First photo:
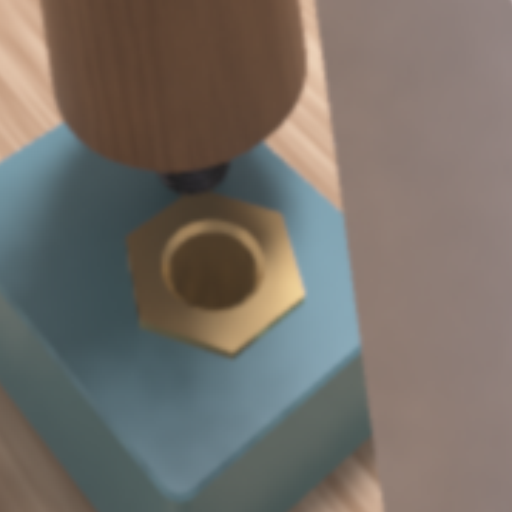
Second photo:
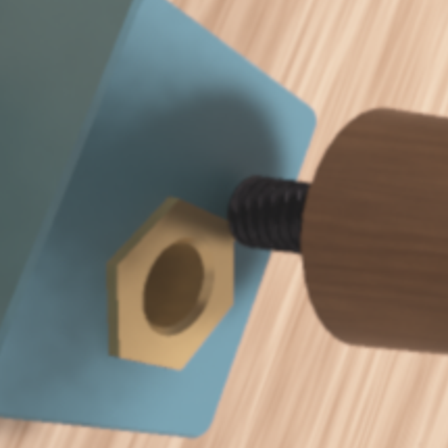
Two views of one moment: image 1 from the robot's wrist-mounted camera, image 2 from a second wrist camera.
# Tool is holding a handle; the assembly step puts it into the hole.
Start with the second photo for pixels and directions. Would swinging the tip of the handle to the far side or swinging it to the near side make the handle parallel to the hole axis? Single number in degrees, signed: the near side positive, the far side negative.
4
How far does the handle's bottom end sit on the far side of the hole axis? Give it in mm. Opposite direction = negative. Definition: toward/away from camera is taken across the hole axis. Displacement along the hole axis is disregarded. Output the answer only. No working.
8.7
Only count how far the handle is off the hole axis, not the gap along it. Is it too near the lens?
No
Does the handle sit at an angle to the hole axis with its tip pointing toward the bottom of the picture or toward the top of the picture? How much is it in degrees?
Down, 4°
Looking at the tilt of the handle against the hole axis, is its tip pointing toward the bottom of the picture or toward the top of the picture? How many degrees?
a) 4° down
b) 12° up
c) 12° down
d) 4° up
a
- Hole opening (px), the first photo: [213, 265]
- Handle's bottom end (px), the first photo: [193, 165]
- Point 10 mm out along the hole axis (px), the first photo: [214, 209]
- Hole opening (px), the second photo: [180, 286]
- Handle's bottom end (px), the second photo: [251, 211]
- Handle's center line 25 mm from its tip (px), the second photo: [427, 233]
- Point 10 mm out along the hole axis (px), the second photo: [256, 303]
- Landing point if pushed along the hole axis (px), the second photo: [246, 210]
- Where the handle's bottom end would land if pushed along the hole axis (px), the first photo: [193, 168]
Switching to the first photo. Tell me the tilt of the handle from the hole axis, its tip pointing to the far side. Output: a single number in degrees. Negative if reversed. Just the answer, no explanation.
1
